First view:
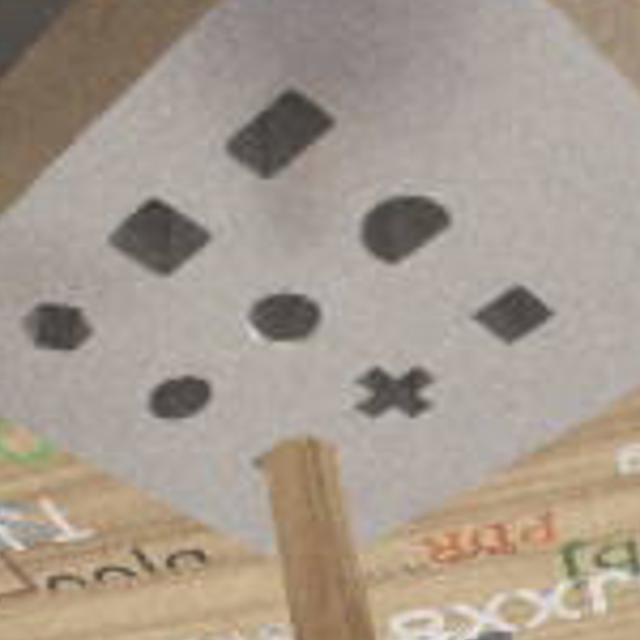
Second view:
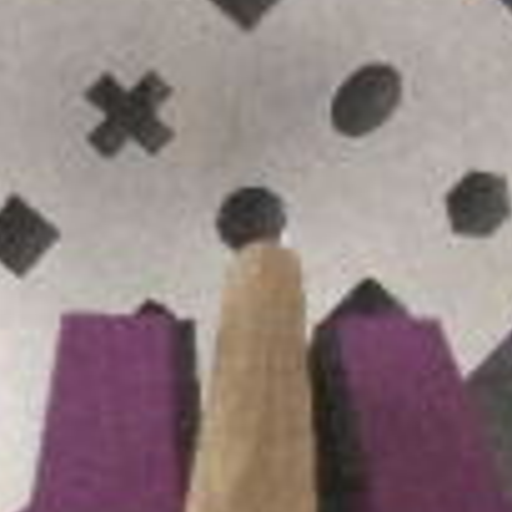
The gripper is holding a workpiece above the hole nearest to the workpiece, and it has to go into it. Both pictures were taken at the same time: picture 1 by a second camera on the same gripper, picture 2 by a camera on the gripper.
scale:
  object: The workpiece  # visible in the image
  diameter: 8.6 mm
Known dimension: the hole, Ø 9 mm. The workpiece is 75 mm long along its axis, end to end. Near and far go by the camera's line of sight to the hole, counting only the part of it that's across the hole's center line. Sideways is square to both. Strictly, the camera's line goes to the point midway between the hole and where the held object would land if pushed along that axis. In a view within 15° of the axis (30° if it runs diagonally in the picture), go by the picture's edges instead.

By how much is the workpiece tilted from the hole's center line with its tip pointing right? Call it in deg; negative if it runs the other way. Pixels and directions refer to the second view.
6
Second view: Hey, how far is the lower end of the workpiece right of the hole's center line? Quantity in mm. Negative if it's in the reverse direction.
-1.1
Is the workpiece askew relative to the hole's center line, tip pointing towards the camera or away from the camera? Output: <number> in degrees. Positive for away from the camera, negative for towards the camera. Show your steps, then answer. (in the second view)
If it were straight, the workpiece would be seen about 22° from end-on
It's seen about 14° from end-on
Its rear end leans 22 - 14 = 8° towards the camera, so its tip points away from the camera
Answer: 8
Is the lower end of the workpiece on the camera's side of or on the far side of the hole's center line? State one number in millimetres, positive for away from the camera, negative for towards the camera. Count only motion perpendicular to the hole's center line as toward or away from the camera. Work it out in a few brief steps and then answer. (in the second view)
The second view: tip at (264, 279), hole at (252, 222)
The first view: tip at (299, 456), hole at (285, 320)
Let g be the gap along the axis, d the offset away from the second view's camera, and s the offset to the right in the second view
s ≈ -1.1 mm
In the second view it looks 6.3 mm out along the axis: 0.34 g + 0.94 d + 0.01 s = 6.3
In the first view it looks 15.7 mm out along the axis: 0.72 g - 0.66 d + 0.23 s = 15.7
Solving: g = 21.3 mm, d = -1.0 mm
Answer: -1.0
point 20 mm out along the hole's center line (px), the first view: (288, 445)
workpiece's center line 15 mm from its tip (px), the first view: (322, 572)
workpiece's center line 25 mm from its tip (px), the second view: (261, 345)
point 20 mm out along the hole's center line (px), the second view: (275, 279)
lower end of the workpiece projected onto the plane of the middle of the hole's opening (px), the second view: (241, 219)
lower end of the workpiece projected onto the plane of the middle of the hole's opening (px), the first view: (295, 323)
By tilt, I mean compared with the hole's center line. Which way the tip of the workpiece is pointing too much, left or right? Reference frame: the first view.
It points too much to the left.
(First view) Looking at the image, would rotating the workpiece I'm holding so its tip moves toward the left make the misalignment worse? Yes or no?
Yes
